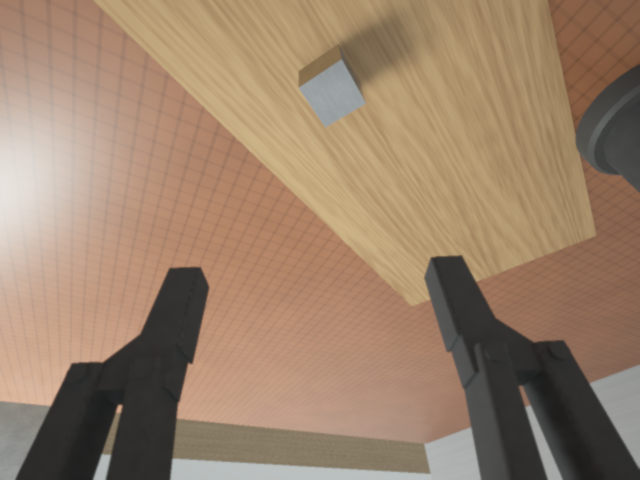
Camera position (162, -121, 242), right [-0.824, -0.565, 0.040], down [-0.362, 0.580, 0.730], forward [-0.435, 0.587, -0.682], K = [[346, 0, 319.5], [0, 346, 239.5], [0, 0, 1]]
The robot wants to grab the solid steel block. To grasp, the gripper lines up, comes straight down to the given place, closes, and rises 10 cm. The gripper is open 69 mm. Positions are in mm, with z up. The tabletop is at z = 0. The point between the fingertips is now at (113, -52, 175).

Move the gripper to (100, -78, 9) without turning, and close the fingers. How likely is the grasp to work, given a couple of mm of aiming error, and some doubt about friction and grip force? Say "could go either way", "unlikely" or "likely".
unlikely

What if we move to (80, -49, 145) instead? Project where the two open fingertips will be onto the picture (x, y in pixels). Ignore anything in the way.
(292, 245) and (456, 239)

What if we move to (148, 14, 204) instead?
(7, 419) and (223, 409)

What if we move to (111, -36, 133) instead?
(213, 216) and (375, 210)

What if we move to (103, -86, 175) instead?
(290, 220) and (549, 210)

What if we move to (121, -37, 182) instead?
(157, 309) and (378, 299)

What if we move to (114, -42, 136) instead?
(211, 209) and (381, 202)

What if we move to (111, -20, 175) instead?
(177, 322) and (365, 314)
